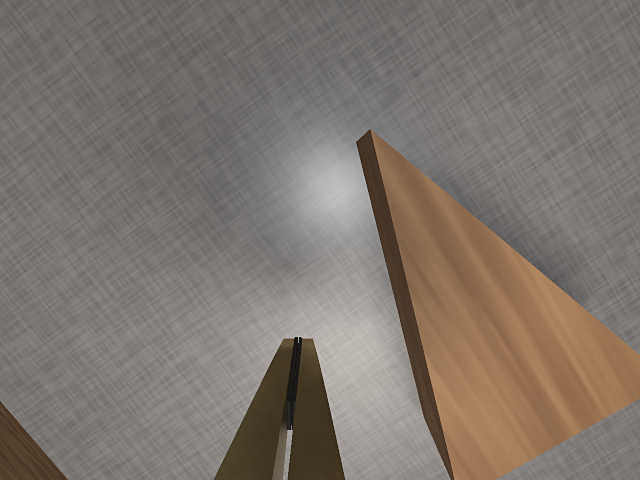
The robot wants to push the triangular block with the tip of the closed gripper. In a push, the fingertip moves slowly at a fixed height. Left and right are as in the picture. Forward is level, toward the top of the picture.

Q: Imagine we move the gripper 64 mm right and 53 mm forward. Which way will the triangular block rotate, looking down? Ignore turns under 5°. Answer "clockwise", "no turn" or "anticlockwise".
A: clockwise
